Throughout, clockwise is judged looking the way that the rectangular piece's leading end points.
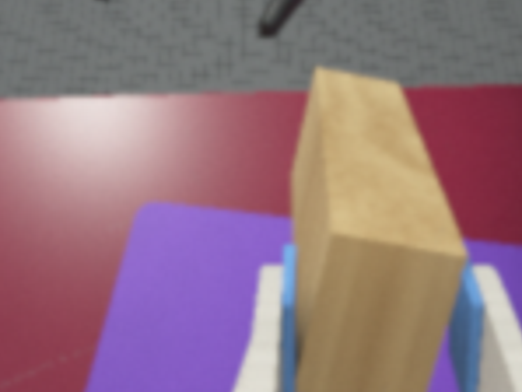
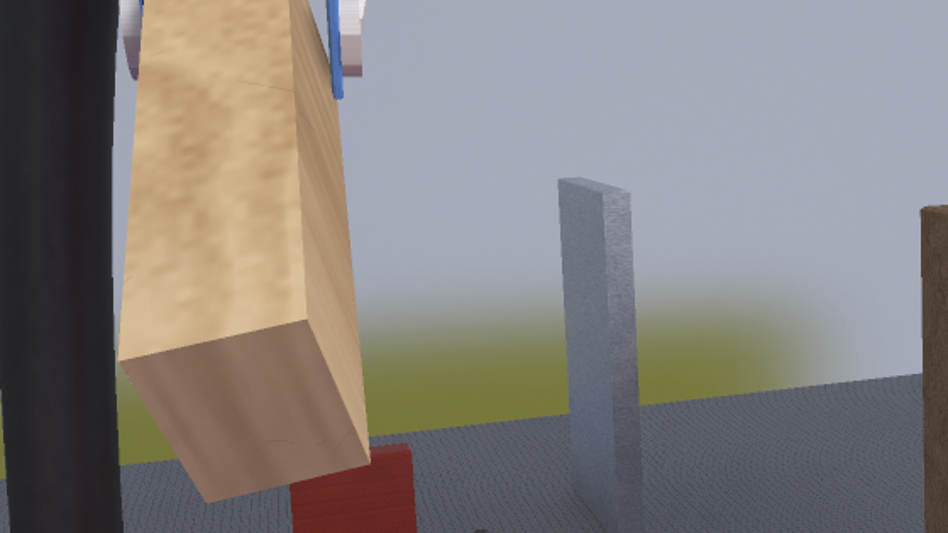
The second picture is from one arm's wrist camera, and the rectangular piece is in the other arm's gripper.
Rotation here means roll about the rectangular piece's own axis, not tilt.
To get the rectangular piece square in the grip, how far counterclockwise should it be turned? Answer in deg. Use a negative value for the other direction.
12
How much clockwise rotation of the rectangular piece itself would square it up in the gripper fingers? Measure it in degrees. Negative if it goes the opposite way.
-12
